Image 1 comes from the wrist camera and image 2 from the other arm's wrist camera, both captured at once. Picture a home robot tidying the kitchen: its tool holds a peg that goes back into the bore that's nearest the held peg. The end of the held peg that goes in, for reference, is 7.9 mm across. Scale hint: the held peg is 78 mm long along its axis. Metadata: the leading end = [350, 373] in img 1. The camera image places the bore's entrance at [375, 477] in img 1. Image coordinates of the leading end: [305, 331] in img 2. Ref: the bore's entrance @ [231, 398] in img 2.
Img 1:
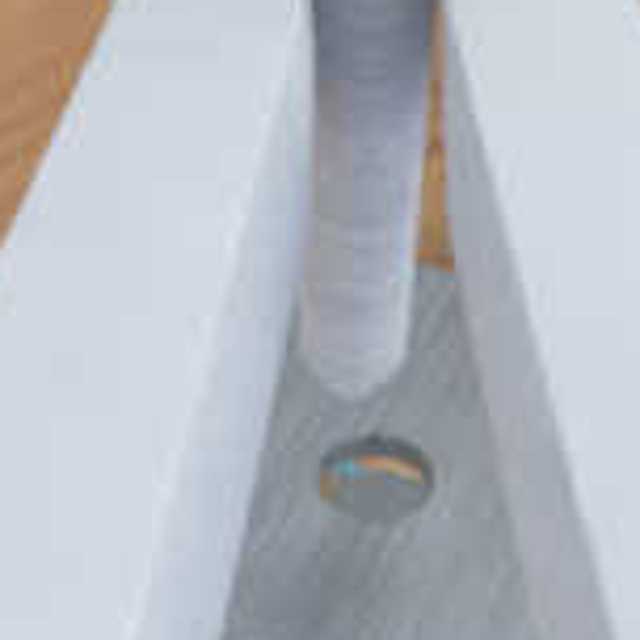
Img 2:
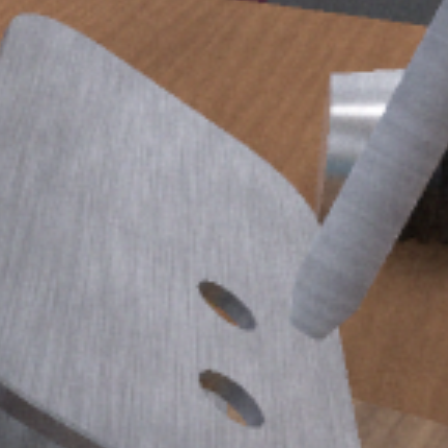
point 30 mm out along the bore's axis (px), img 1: [378, 194]
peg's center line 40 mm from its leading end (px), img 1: [370, 69]
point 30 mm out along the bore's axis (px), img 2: [397, 200]
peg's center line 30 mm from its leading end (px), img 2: [436, 89]
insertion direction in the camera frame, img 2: [-0.58, 0.71, 0.39]
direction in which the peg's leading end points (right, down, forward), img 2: [-0.46, 0.86, 0.22]
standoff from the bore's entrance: 12 mm
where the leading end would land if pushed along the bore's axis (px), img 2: [244, 403]
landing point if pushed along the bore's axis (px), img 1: [350, 477]
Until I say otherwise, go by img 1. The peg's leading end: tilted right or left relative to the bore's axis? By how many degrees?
left, 2 deg
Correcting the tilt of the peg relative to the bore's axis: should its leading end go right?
yes
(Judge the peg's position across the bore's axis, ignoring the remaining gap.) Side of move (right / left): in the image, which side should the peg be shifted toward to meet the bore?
Right
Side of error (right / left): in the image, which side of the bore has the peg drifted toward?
Left
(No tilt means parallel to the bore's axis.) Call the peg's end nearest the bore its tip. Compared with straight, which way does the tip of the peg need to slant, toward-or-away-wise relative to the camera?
Toward the camera
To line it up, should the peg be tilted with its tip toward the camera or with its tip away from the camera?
Tilt it 15° with its tip toward the camera.
